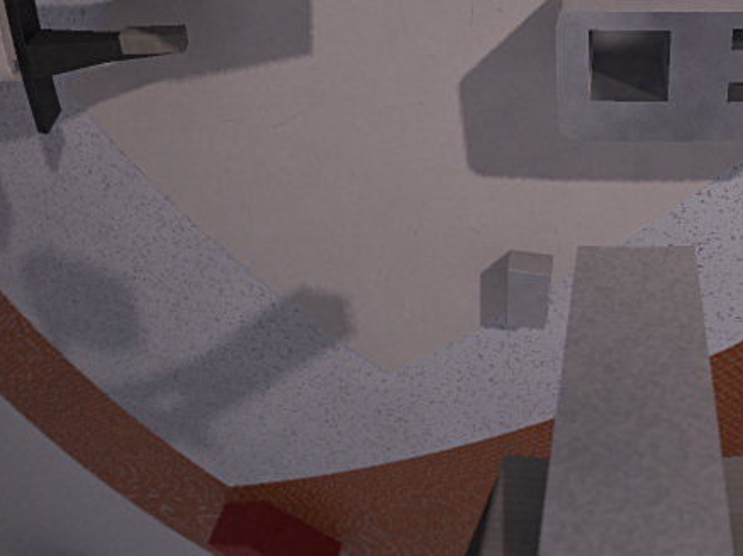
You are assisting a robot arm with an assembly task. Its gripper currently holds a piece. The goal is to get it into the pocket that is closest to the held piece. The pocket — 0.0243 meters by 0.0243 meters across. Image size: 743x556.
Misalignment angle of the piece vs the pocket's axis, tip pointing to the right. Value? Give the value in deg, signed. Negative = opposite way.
1.1

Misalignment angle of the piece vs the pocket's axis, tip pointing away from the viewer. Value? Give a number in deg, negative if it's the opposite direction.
5.2

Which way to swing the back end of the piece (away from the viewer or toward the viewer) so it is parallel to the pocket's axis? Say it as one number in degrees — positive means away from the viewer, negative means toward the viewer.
5.2

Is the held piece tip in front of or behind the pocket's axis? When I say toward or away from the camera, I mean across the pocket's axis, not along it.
Behind

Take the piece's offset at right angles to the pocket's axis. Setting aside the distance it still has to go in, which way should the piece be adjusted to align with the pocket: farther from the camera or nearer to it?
Nearer
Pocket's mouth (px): (629, 66)
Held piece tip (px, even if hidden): (636, 286)
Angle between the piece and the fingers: 8.3°
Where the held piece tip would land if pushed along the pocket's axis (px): (630, 101)
